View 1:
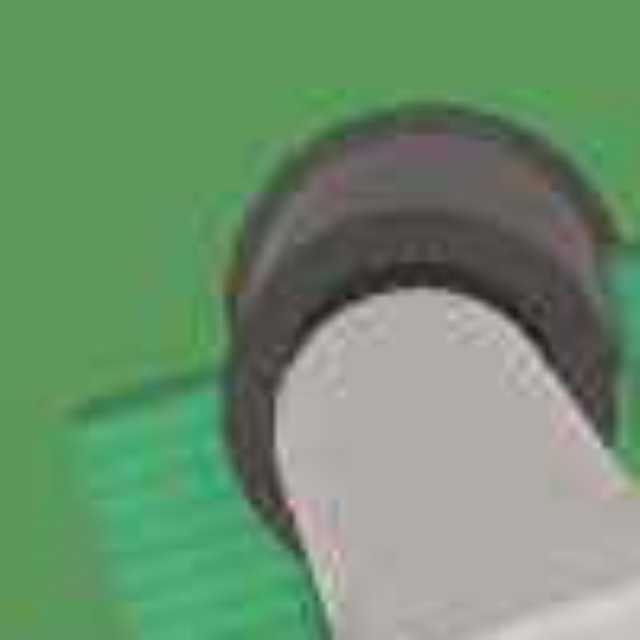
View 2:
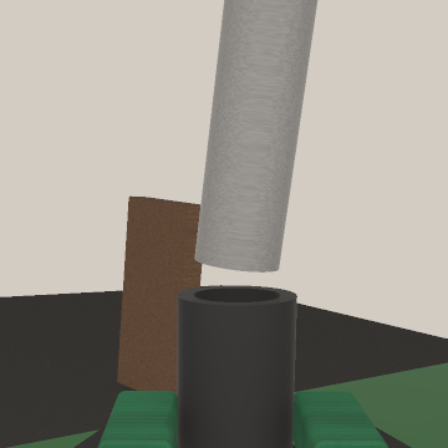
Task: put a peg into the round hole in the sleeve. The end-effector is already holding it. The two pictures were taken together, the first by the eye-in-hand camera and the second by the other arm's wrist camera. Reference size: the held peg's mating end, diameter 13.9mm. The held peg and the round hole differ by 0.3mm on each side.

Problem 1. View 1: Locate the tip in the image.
(417, 430)
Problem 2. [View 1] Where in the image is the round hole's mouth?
(419, 404)
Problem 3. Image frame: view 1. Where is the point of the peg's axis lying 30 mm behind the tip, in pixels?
(490, 574)
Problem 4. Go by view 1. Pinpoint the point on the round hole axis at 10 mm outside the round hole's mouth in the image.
(415, 446)
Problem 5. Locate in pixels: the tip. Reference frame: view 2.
(236, 263)
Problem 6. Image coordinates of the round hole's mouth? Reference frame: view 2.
(236, 294)
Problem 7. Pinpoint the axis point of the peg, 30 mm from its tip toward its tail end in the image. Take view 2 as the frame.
(261, 70)
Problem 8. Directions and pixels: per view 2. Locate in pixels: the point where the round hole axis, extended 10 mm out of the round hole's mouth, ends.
(237, 233)
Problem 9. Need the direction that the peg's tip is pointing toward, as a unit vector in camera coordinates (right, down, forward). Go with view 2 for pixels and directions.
[-0.11, 0.95, 0.28]
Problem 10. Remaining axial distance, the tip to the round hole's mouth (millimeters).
5.2 mm
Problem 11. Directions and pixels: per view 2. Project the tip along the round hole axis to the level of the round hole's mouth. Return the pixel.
(236, 295)
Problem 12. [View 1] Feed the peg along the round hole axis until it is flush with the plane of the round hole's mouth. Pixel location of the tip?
(419, 409)
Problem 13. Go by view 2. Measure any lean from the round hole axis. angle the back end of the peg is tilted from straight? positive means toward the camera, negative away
+2°
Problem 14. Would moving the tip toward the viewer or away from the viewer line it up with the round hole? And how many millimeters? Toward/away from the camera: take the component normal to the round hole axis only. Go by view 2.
away, 0.2 mm
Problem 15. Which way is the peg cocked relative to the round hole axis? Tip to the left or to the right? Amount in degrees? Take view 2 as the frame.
left, 7°
